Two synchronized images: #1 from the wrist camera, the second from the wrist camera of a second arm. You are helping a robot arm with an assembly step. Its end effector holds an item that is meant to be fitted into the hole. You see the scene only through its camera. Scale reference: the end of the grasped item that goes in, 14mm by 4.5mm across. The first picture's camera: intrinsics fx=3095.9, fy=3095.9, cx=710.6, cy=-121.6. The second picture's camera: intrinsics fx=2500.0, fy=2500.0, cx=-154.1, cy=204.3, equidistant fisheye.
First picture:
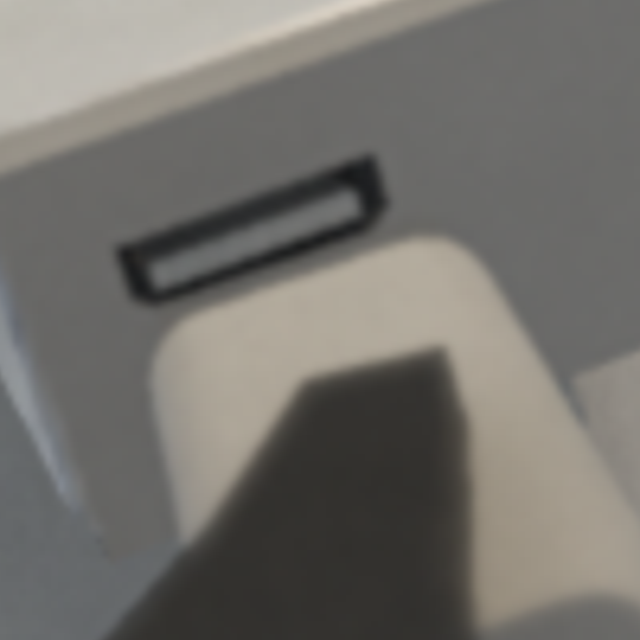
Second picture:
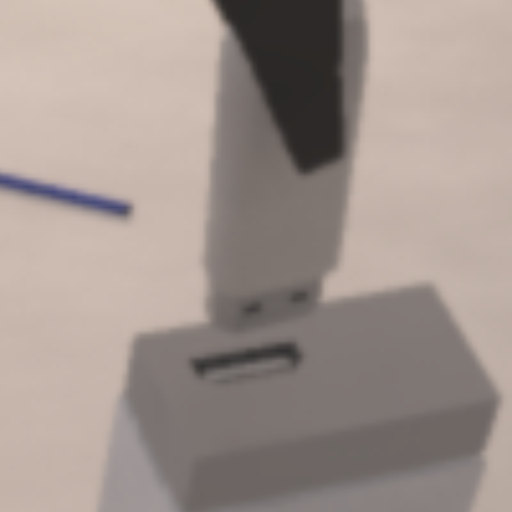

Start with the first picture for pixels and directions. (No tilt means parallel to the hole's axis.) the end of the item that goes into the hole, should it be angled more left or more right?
left

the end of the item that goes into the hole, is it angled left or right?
right

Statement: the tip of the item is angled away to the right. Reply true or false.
true

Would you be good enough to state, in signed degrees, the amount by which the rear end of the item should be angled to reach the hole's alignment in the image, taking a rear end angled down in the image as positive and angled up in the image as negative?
-5°

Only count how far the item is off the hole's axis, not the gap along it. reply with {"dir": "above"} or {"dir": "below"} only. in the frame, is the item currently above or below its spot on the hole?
{"dir": "below"}

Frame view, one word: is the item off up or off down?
down
